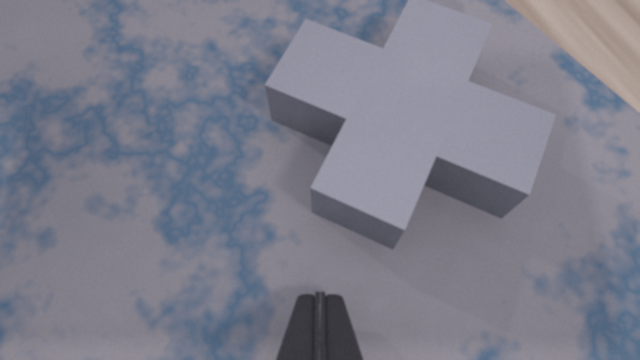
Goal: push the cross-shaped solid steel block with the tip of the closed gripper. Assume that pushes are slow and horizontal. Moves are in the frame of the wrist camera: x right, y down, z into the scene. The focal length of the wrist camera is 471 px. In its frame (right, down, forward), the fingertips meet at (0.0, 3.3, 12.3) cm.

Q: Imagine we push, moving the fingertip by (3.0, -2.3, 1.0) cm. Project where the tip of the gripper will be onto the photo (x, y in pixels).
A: (427, 215)

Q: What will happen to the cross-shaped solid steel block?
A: It slides, and turns counterclockwise by about 15° (seen from above).
